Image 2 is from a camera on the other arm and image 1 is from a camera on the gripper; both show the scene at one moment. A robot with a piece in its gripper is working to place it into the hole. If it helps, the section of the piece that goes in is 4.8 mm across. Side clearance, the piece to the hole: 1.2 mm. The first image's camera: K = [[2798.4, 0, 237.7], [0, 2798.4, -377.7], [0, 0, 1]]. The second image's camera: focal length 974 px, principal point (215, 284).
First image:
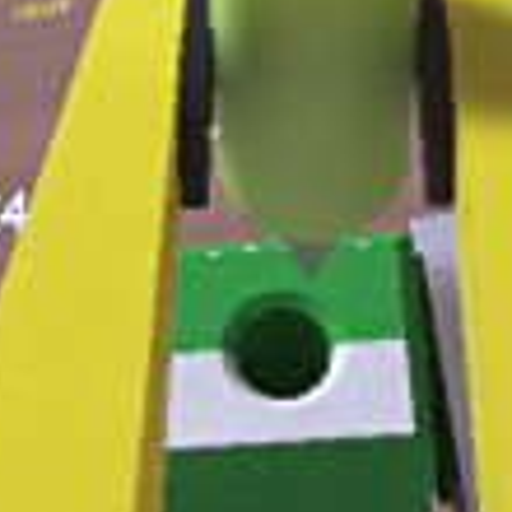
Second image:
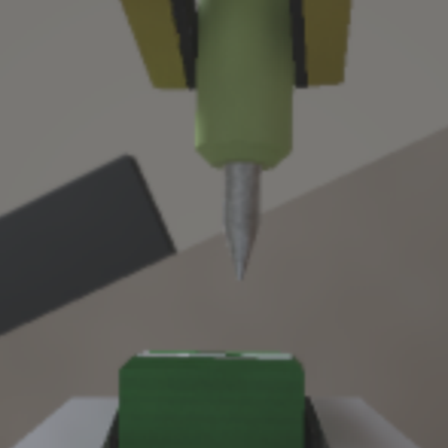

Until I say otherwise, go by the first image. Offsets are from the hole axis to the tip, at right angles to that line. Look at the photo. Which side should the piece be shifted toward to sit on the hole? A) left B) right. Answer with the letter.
A

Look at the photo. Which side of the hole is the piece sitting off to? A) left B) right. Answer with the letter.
B

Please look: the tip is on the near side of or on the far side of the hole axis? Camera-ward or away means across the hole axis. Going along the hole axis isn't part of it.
Far side

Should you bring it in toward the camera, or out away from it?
In toward the camera

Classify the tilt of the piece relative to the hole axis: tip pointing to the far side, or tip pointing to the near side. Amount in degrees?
Near side, 1 degree

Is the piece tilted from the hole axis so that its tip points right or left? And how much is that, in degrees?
0 degrees
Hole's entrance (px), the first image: (283, 348)
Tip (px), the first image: (311, 276)
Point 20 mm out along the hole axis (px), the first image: (280, 217)
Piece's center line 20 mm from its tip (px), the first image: (313, 128)
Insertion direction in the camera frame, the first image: [0.02, 0.63, 0.77]
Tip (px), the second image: (239, 280)
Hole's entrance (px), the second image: (221, 354)
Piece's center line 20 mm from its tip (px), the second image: (243, 124)
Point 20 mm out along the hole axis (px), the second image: (224, 195)
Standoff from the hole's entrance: 9.3 mm
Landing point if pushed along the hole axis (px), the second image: (238, 354)
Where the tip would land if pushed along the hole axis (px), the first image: (311, 334)
